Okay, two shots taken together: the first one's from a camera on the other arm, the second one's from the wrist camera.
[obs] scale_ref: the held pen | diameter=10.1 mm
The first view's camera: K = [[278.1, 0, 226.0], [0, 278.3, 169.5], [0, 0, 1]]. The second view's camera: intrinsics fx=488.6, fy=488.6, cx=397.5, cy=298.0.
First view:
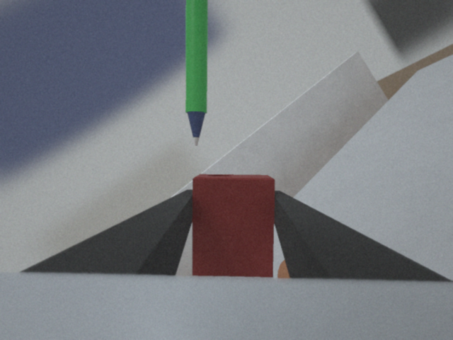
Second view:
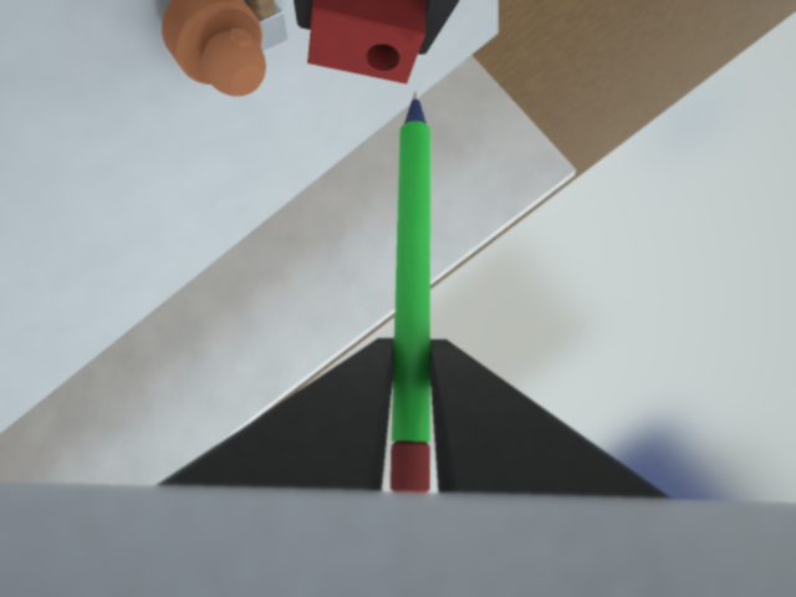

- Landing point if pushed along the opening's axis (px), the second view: x=416, y=59
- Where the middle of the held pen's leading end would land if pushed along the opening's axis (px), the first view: x=196, y=175
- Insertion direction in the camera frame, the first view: [-0.01, 1.00, 0.05]
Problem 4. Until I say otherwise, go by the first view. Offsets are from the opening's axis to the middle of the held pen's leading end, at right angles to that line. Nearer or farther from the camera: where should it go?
farther
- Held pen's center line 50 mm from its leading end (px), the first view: x=196, y=38
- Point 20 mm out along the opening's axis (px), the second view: x=381, y=105
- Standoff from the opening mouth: 14.1 mm
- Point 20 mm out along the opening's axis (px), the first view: x=219, y=134
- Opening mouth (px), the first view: x=219, y=175
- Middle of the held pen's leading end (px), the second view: x=415, y=92
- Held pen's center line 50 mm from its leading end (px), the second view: x=413, y=227
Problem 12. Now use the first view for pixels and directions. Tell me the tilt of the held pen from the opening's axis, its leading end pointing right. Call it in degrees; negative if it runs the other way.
0
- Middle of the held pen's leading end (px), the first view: x=196, y=145
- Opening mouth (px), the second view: x=383, y=57
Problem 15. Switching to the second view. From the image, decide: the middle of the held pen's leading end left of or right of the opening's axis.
Right
